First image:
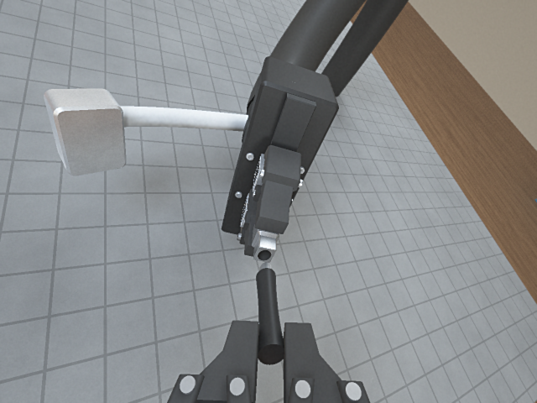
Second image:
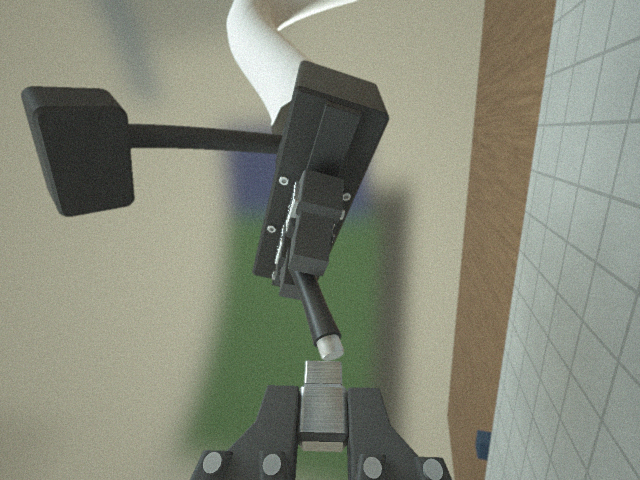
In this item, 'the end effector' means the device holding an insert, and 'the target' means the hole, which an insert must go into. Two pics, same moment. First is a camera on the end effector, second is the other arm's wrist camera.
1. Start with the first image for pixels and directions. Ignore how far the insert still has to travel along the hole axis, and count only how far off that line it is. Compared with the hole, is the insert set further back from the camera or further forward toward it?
Further back
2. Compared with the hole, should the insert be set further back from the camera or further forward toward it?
Further forward
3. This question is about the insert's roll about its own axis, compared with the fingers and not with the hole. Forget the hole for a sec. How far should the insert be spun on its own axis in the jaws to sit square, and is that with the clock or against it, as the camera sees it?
15 degrees against the clock
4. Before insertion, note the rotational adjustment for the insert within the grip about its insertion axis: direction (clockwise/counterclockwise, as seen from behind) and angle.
Counterclockwise, 15°
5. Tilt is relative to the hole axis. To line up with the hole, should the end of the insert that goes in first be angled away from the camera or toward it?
toward
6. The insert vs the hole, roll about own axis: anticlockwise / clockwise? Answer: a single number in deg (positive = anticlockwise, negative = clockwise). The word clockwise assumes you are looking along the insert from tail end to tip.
1
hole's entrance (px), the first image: (264, 255)
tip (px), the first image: (265, 268)
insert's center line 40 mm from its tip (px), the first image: (270, 336)
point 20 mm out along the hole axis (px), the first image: (262, 290)
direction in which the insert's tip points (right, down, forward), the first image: [-0.06, -0.42, 0.90]
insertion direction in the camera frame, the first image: [0.04, -0.68, 0.73]
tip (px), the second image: (333, 355)
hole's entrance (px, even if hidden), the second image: (323, 367)
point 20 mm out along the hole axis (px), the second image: (324, 318)
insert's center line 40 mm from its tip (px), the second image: (304, 276)
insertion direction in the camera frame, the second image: [-0.02, 0.67, -0.74]
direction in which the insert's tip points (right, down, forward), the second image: [0.30, 0.63, -0.71]
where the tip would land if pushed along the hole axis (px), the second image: (333, 369)
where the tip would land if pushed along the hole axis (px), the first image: (265, 259)
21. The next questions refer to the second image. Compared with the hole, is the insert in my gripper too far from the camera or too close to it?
It's too far from the camera.
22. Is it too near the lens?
No
